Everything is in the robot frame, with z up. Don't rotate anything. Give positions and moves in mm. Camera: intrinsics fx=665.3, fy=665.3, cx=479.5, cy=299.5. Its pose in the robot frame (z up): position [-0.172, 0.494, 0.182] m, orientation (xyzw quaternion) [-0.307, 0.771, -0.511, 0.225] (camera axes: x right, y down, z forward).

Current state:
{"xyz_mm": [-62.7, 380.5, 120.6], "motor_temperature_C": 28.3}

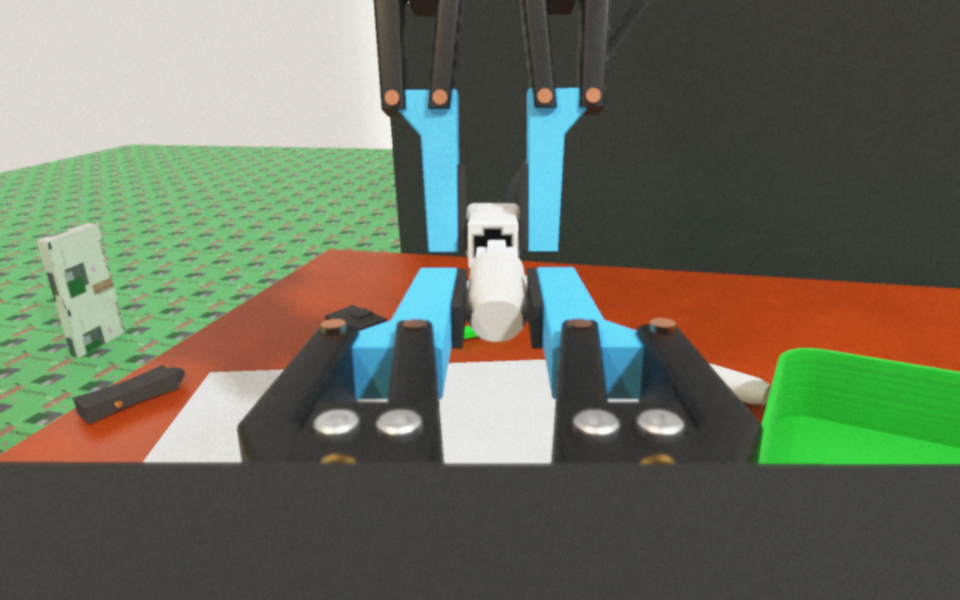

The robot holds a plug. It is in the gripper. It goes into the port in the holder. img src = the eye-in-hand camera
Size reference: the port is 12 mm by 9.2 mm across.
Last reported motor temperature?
28.3 C

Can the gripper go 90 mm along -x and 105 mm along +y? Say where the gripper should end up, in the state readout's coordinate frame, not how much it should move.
[-152.7, 485.5, 120.6]
